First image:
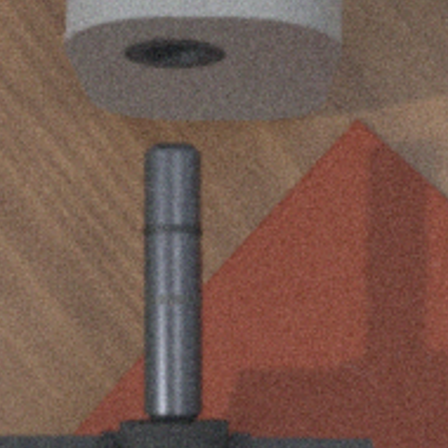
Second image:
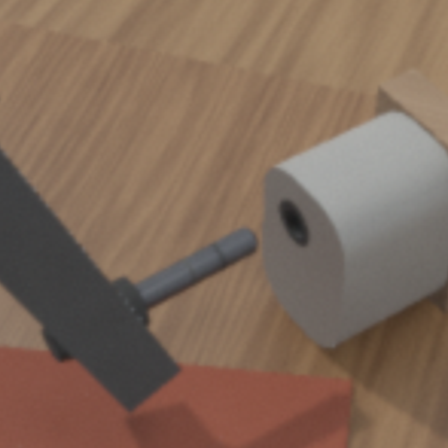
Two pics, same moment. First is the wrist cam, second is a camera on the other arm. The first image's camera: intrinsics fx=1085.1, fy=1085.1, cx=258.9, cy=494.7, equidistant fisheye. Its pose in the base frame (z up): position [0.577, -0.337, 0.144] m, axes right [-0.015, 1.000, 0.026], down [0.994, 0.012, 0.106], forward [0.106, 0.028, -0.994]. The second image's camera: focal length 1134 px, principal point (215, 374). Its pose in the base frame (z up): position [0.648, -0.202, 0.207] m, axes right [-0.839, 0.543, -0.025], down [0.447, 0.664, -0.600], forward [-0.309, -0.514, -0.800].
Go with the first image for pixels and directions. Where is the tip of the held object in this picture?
(172, 146)

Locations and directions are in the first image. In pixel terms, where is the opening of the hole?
(174, 53)

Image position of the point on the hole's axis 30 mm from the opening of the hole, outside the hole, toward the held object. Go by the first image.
(168, 318)

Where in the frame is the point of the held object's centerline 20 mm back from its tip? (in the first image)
(173, 328)

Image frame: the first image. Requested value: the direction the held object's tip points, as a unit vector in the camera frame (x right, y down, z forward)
[0.00, -0.99, -0.13]

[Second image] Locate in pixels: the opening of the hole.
(294, 222)

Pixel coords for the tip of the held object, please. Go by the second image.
(252, 237)

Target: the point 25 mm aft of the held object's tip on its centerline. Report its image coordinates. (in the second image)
(155, 290)

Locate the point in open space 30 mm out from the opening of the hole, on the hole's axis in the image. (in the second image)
(179, 280)

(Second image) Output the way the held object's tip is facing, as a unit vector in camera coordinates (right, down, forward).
[0.83, -0.47, 0.30]

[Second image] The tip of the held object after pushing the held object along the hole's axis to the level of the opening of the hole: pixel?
(295, 216)

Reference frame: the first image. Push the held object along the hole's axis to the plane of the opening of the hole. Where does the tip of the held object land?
(175, 48)

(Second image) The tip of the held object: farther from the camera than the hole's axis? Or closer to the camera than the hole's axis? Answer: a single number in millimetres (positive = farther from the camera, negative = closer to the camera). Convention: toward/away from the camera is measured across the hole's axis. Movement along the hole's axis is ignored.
-1.8

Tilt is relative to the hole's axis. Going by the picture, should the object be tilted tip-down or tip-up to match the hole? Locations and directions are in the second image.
tip-down

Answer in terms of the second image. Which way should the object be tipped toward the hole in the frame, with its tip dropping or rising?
dropping

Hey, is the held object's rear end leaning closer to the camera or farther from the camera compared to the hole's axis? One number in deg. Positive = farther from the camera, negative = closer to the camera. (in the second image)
0
